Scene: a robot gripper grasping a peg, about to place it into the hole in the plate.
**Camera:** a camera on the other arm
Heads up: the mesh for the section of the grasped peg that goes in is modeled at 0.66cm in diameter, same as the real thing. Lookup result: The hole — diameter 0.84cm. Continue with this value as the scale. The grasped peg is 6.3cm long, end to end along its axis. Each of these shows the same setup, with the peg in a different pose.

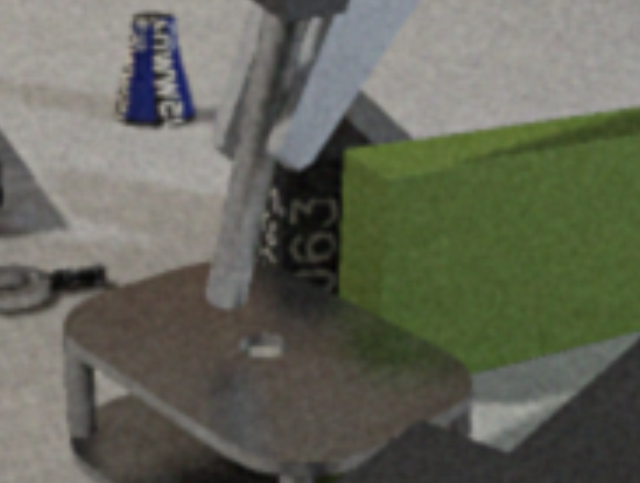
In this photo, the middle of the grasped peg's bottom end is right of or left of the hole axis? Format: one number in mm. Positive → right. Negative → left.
-6
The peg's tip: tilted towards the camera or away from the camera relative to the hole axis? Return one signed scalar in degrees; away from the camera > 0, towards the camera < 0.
+10
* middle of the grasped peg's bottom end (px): [225, 296]
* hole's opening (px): [264, 345]

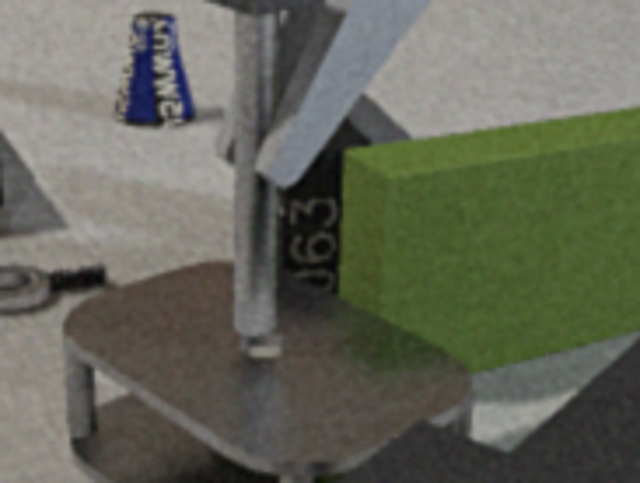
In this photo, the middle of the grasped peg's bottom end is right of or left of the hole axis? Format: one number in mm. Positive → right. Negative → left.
-2
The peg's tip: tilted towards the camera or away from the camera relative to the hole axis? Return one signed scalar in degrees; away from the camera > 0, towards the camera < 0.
0
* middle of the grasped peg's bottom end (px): [254, 326]
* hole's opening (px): [264, 345]

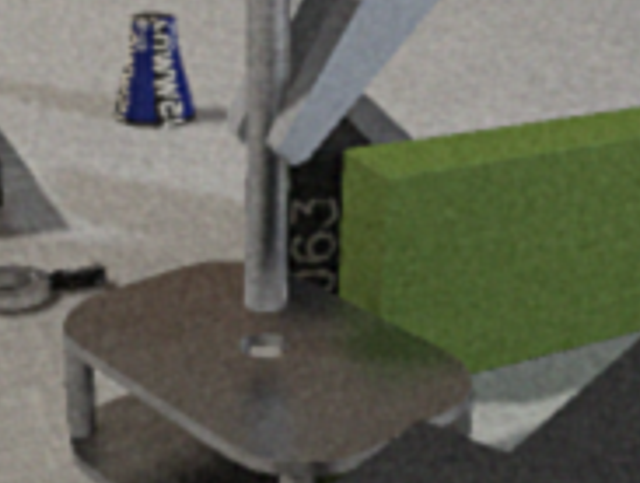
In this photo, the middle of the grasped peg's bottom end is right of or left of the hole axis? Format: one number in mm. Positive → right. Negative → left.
0
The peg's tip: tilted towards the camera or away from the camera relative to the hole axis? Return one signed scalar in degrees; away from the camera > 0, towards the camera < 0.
0
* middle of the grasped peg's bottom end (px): [265, 303]
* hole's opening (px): [264, 345]

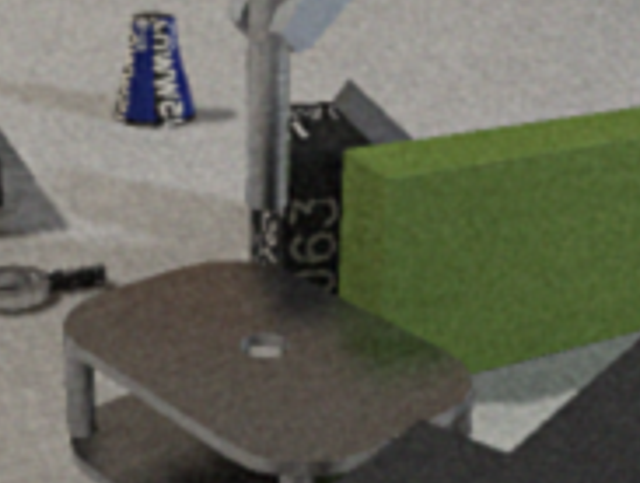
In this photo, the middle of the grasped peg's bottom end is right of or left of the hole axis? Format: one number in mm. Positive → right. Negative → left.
0
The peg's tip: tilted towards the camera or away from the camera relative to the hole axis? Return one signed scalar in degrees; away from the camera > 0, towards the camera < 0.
0
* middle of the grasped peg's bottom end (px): [266, 202]
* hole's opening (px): [264, 345]

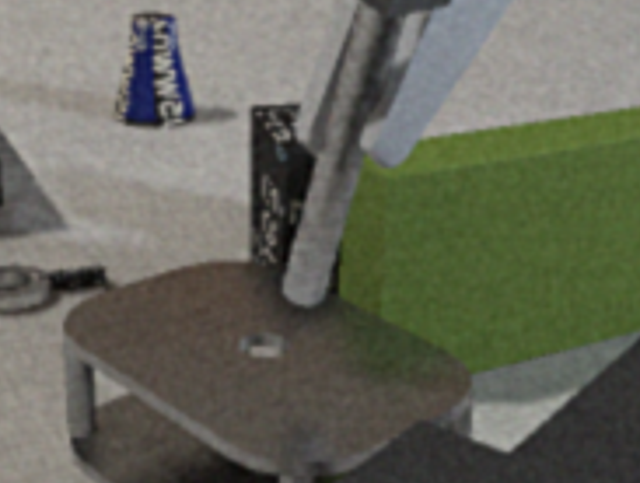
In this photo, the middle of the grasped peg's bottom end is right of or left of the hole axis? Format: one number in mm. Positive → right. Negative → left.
+6
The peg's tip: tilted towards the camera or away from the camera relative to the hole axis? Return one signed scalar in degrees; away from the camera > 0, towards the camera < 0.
+14
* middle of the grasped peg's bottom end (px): [303, 291]
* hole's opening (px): [264, 345]

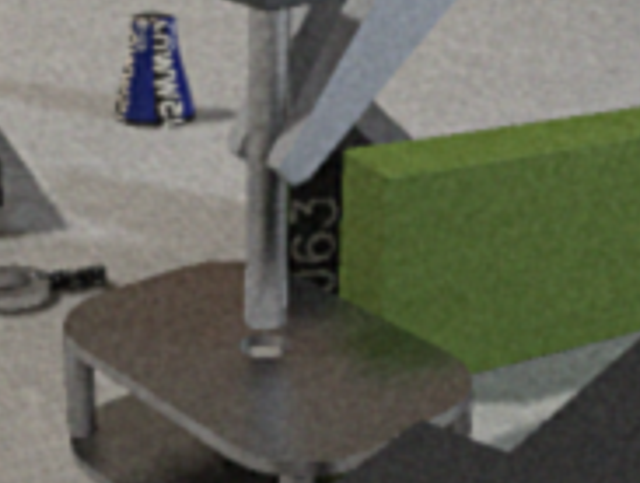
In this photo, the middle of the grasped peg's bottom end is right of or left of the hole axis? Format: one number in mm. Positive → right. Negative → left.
0
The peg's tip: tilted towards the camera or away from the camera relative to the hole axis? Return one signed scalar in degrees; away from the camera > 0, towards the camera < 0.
0
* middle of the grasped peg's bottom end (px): [265, 320]
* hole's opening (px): [264, 345]

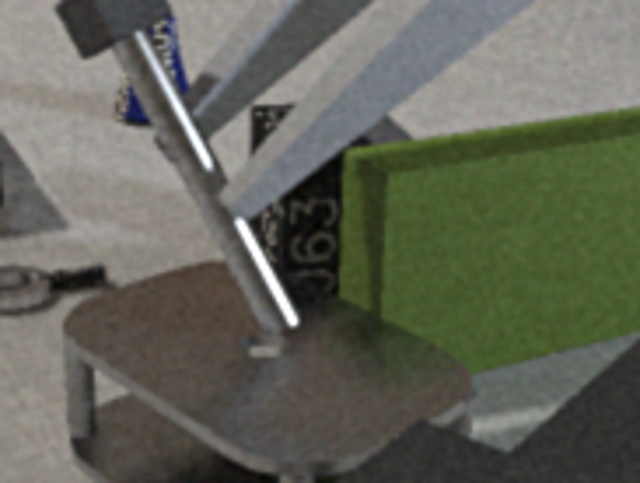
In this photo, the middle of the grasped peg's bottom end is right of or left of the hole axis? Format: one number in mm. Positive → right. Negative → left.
+3
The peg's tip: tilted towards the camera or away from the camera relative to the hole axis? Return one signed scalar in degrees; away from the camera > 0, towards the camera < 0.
-15
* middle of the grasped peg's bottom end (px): [284, 326]
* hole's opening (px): [264, 345]

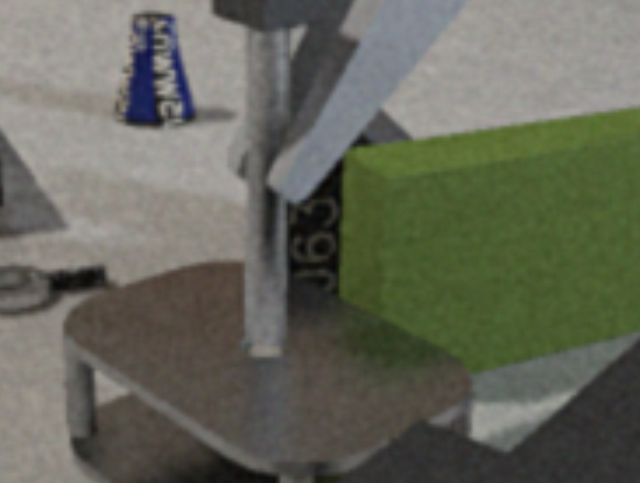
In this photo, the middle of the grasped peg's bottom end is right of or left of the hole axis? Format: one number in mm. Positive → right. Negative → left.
0
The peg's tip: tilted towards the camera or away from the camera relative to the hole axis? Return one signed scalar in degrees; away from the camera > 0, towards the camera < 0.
0
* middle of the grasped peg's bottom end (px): [264, 337]
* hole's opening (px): [264, 345]
